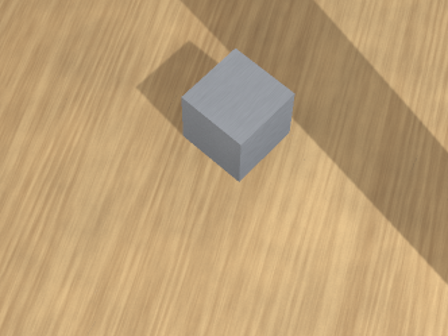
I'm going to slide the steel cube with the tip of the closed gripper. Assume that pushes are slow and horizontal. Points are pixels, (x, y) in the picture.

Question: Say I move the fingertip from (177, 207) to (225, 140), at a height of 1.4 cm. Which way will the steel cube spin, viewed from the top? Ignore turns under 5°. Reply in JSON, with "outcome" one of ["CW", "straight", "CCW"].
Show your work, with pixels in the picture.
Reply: In the picture, it goes mostly up.
The center of mass is at (237, 115). Projected to the push's height, it's at (236, 123).
The push's line passes through the center of mass.
Pushing up, through the center of mass, slides it with almost no turn.
Answer: {"outcome": "straight"}
